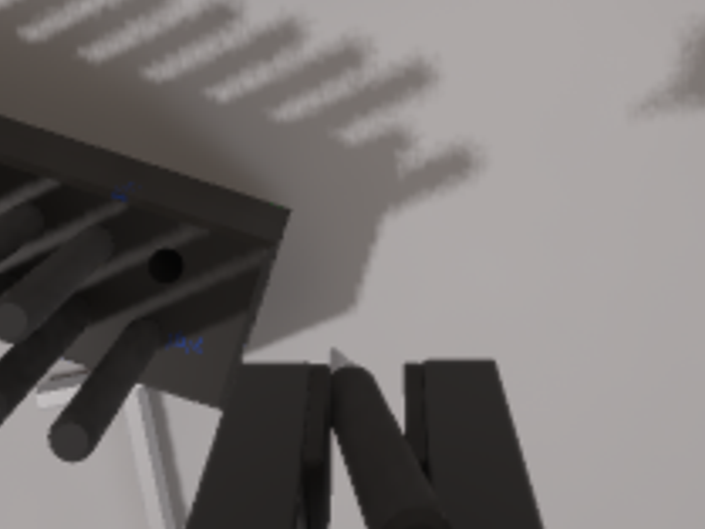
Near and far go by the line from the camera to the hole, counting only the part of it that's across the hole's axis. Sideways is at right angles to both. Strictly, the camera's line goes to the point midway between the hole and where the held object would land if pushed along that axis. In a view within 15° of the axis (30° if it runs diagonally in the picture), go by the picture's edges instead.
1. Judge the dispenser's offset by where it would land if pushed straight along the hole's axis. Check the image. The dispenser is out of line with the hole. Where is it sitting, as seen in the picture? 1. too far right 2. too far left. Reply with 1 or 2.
1
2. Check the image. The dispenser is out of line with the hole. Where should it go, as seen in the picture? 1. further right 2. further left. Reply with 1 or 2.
2
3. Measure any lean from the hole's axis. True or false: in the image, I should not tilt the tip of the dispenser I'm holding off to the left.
True
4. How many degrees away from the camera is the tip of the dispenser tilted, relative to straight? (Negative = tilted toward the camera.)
7.0°
